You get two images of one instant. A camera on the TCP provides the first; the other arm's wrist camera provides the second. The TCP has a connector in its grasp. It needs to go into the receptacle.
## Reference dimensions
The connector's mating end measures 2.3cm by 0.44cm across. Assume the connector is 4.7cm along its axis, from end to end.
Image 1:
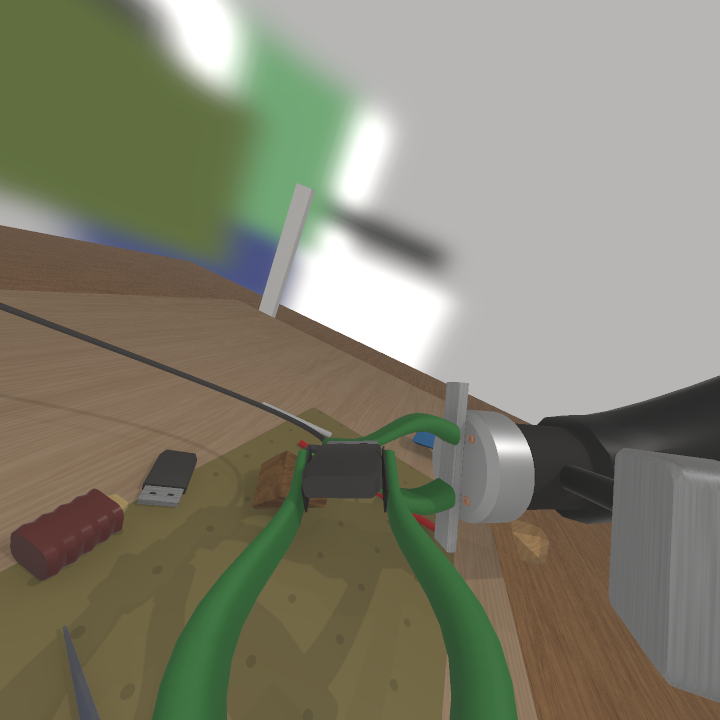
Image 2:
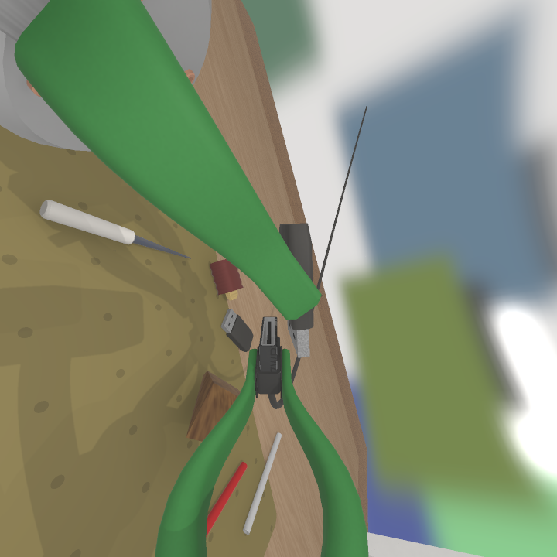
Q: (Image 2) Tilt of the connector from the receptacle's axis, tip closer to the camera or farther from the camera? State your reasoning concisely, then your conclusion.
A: If it were straight, the connector would be seen about 56° from end-on
It's seen about 60° from end-on
Its back end leans 60 - 56 = 4° farther from the camera, so its tip points closer to the camera
=> closer

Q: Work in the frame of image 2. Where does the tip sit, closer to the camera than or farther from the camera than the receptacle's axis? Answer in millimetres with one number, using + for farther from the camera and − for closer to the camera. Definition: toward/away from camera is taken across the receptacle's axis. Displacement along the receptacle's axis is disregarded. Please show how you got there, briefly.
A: Image 2: tip at (297, 341), receptacle at (269, 329)
Image 1: tip at (353, 445), receptacle at (326, 468)
Let g be the gap along the axis, d the offset away from image 2's camera, and s the offset to the right in image 2
s ≈ 12.5 mm
In image 2 it looks -5.2 mm out along the axis: 0.85 g + 0.52 d - 0.04 s = -5.2
In image 1 it looks 8.1 mm across the axis (right is positive): -0.98 d - 0.21 s = 8.1
Solving: g = 1.2 mm, d = -10.9 mm
=> -10.9

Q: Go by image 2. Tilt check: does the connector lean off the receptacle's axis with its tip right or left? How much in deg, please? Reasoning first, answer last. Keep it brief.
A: Tip at (297, 341)
30 mm back along its center line: (294, 271)
If it were straight, that would be at (300, 272)
The difference has a component of 5.5 px left
At about 2.68 px/mm, that's 5.5 / 2.68 = 2.1 mm
Its back end leans asin(2.1 / 30) = 4° that way, so its tip points right
=> right, 4°

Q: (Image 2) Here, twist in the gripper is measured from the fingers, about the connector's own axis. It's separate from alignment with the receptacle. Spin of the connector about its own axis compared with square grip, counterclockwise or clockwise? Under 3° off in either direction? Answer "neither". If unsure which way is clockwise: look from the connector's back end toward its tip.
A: neither

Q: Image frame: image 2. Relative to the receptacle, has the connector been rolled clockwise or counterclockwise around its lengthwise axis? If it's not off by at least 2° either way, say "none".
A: counterclockwise

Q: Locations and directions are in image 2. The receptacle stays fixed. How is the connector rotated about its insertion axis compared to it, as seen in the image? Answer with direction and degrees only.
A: counterclockwise 7 degrees
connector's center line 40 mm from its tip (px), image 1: (342, 478)
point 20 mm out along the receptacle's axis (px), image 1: (321, 483)
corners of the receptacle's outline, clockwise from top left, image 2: (265, 317), (274, 317), (273, 344), (262, 344)
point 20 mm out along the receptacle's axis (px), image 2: (268, 289)
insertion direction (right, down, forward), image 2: [0.00, 0.94, 0.35]
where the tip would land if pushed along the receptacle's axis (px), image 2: (297, 344)
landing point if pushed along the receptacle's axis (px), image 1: (353, 444)

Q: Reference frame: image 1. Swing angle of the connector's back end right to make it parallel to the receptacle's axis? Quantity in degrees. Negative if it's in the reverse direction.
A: +5

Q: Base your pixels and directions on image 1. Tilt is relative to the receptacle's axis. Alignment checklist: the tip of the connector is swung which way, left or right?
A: right
